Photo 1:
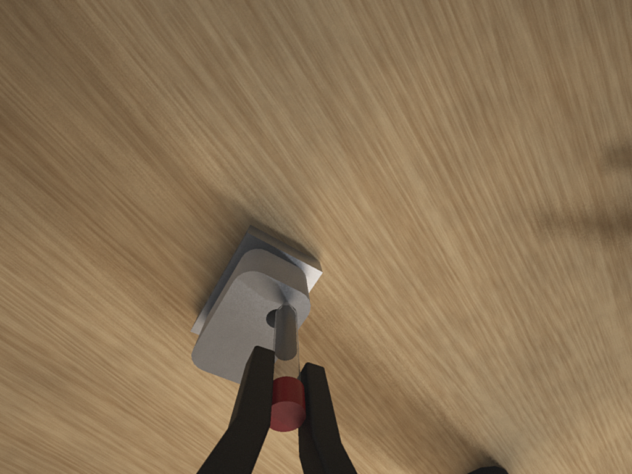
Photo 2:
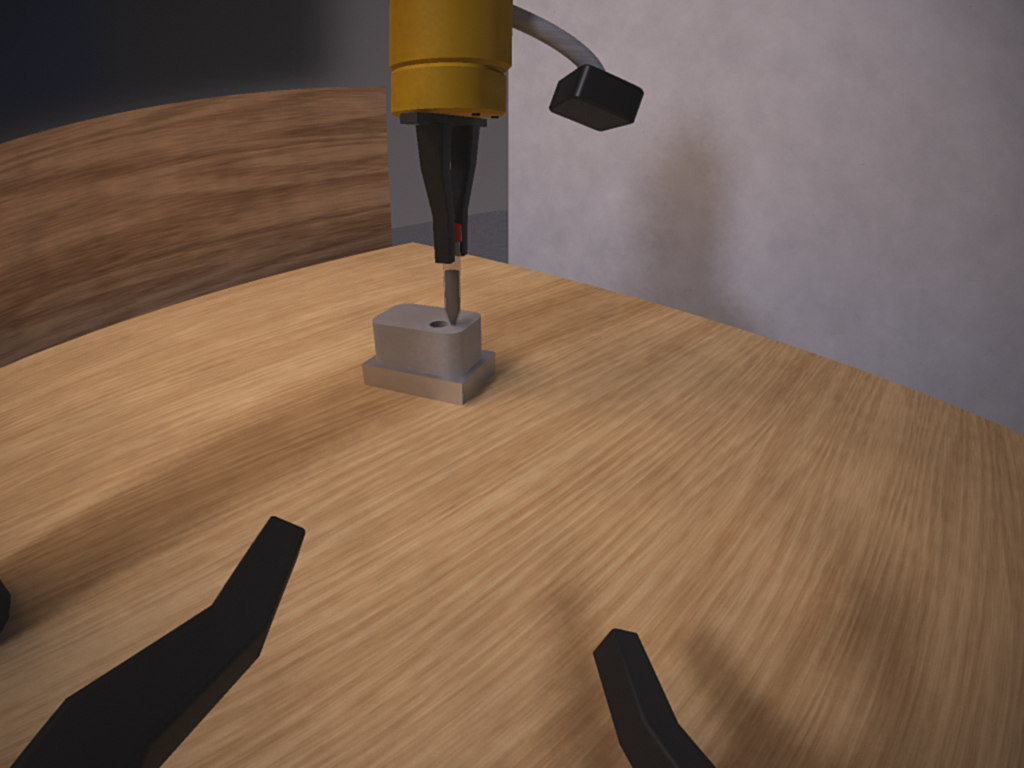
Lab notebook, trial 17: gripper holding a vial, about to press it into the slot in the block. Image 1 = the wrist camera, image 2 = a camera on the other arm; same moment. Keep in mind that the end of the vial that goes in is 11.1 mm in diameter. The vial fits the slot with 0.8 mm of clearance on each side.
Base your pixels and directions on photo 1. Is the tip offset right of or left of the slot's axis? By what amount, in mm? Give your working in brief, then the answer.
Tip at (286, 303), slot at (277, 318)
Gap along the axis ≈ 0.2 mm
Pushed straight in, it lands at (286, 303)
Its miss has a component of 8.6 px right
Scale that way ≈ 1.83 px/mm
Offset = 8.6 / 1.83 = 4.7 mm
Answer: Right, 4.7 mm
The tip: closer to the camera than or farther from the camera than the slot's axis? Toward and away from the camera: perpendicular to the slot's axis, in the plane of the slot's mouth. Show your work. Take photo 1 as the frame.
Photo 1: tip at (286, 303), slot at (277, 318)
Photo 2: tip at (453, 325), slot at (438, 324)
Let g be the gap along the axis, d the offset away from photo 1's camera, and s the offset to the right in photo 1
s ≈ 4.7 mm
In photo 1 it looks -7.8 mm out along the axis: 0.58 g + 0.81 d - 0.02 s = -7.8
In photo 2 it looks -1.6 mm out along the axis: 0.94 g + 0.01 d - 0.35 s = -1.6
Solving: g = 0.2 mm, d = -9.6 mm
Answer: Closer
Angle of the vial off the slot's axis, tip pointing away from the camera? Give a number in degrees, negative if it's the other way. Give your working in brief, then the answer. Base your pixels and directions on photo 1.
Tip at (286, 303)
50 mm back along its center line: (285, 375)
If it were straight, that would be at (287, 376)
The difference has a component of 1.4 px closer to the camera
At about 2.05 px/mm, that's 1.4 / 2.05 = 0.7 mm
Its rear end leans asin(0.7 / 50) = 1° that way, so its tip points farther from the camera
Answer: 1
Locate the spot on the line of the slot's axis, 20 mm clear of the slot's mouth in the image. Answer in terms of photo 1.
(276, 343)
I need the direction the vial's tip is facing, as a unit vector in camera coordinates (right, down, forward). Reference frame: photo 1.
[-0.09, -0.33, 0.94]
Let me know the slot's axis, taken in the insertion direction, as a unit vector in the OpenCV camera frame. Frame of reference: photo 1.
[-0.10, -0.34, 0.94]
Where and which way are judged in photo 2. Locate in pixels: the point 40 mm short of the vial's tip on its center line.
(451, 267)
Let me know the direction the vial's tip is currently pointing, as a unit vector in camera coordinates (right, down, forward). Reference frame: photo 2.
[-0.01, 0.89, 0.45]
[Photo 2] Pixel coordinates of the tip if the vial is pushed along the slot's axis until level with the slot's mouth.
(453, 325)
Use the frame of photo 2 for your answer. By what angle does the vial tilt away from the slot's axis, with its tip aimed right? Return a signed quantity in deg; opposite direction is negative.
-1
